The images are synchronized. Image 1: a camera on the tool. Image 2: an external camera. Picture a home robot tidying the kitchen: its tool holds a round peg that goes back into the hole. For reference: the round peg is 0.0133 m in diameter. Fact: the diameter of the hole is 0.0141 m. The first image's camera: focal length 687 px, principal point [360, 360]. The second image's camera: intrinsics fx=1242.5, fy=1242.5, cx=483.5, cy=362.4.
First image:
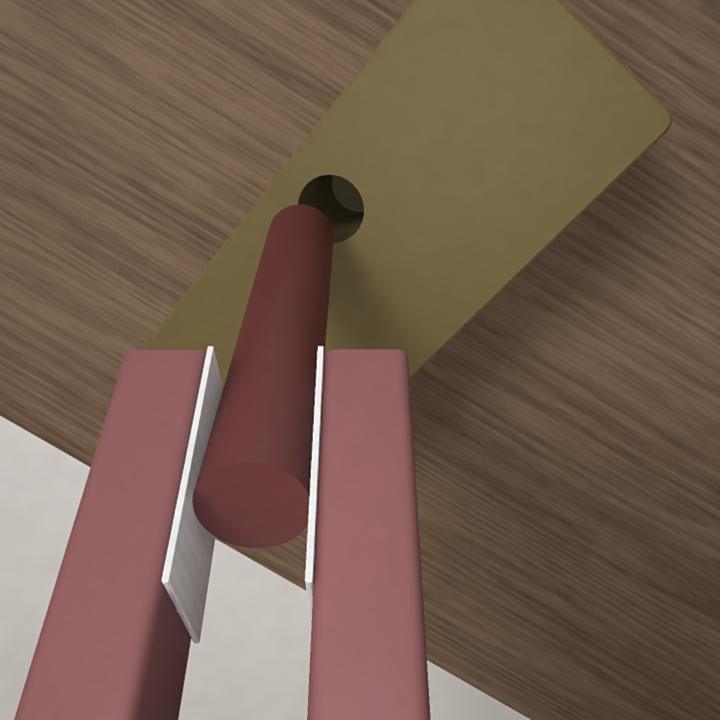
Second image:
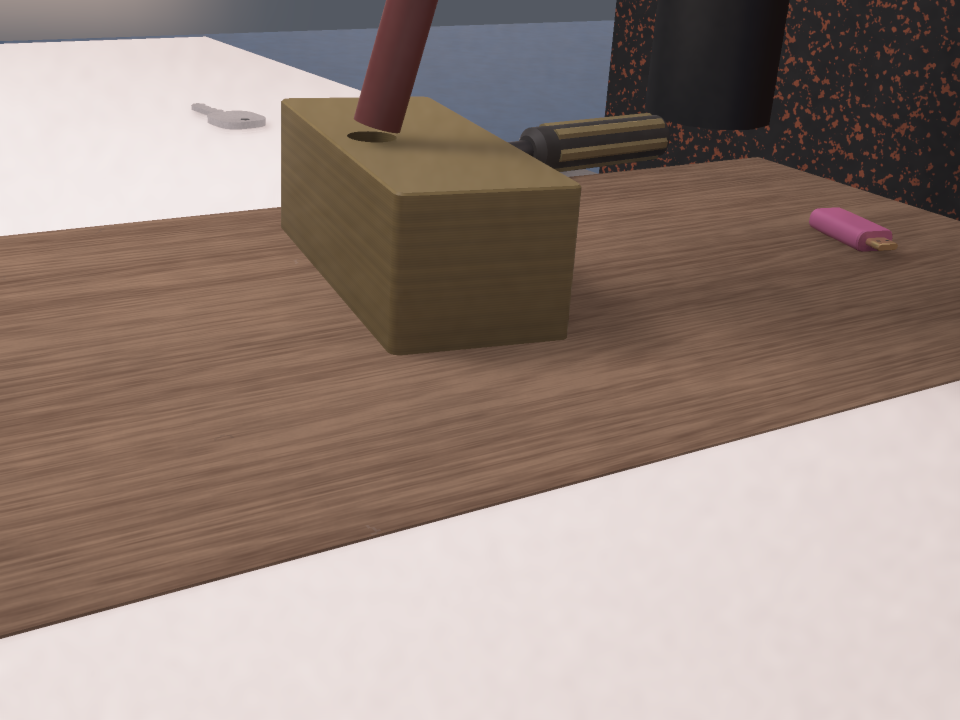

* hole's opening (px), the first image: [330, 209]
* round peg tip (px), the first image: [301, 235]
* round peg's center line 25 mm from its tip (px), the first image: [291, 293]
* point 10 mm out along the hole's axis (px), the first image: [319, 218]
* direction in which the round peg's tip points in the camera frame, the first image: [0.00, -0.55, 0.84]
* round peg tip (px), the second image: [377, 125]
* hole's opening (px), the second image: [372, 136]
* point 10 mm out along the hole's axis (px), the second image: [373, 101]
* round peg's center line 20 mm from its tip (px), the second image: [397, 54]
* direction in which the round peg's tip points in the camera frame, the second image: [-0.30, 0.90, 0.31]
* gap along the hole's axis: 4.8 mm
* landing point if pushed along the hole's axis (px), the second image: [376, 142]
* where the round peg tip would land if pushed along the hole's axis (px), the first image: [306, 230]
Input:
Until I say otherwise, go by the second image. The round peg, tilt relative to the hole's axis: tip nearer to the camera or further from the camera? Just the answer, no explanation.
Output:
nearer
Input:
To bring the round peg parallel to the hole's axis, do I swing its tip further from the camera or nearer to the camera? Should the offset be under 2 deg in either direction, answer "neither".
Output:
further
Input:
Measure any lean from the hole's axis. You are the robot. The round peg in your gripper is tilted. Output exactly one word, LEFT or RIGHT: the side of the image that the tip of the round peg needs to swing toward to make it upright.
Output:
RIGHT
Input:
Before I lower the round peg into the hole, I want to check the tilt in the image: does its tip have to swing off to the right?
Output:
Yes
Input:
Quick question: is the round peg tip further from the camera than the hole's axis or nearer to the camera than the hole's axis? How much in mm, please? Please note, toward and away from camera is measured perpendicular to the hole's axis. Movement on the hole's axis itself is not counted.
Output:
6.8 mm nearer
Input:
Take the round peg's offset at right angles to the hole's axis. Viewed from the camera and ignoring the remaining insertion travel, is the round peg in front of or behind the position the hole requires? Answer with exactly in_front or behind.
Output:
in_front
